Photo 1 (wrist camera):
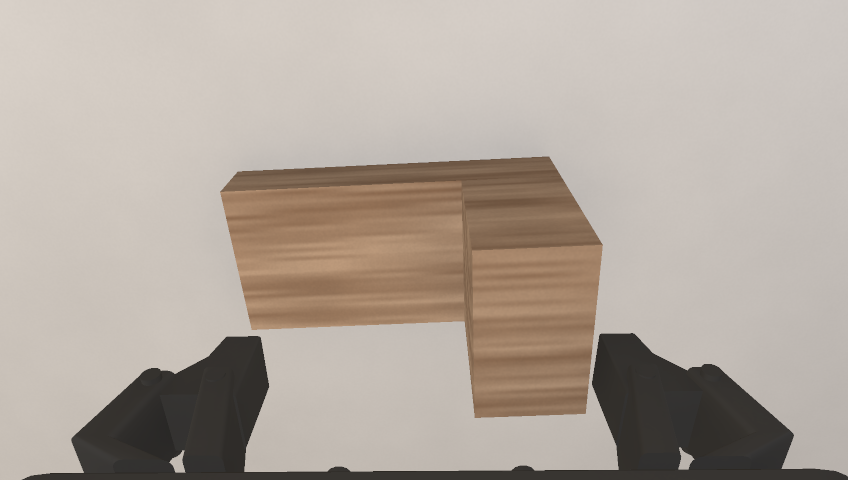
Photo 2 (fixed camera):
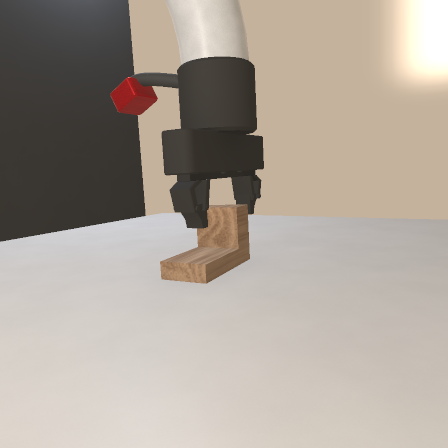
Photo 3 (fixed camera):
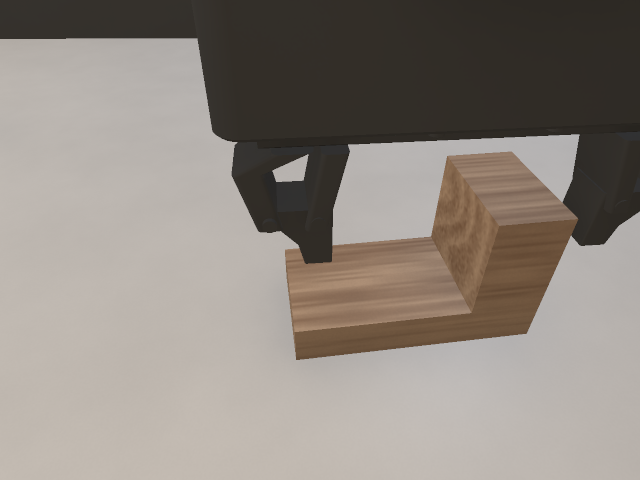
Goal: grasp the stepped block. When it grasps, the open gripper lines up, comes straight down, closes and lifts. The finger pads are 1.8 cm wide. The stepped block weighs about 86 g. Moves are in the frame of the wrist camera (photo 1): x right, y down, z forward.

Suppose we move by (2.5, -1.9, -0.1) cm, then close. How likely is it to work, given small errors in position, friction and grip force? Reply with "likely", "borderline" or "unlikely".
likely

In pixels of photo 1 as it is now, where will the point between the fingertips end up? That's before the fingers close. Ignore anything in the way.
(524, 290)
